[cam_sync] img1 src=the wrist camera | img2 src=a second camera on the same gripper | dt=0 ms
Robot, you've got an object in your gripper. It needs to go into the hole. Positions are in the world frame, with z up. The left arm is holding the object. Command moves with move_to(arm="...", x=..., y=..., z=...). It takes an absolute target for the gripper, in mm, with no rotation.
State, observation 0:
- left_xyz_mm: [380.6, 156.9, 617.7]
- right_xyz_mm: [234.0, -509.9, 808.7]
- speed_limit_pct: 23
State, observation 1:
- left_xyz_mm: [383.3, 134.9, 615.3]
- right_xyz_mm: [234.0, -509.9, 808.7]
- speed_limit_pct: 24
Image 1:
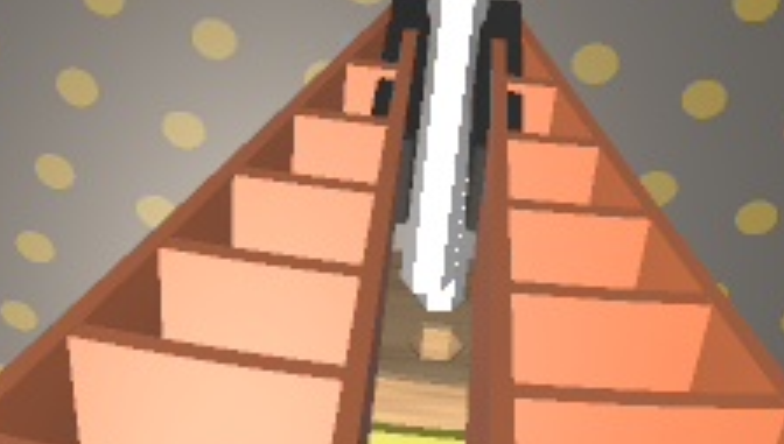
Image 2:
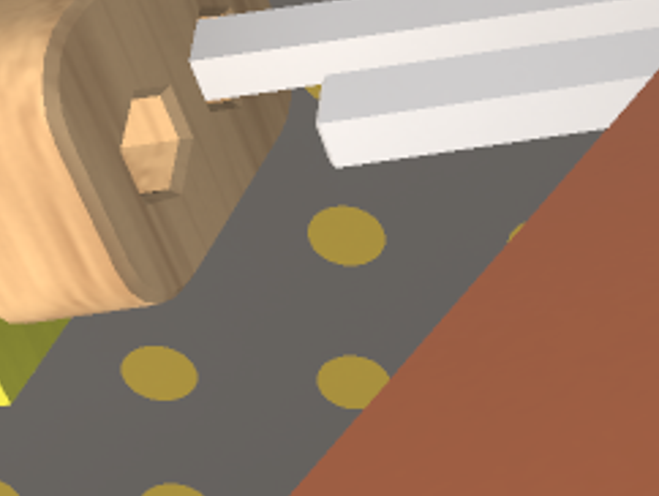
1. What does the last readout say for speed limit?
24%
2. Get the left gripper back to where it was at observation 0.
move_to(arm="left", x=380.6, y=156.9, z=617.7)
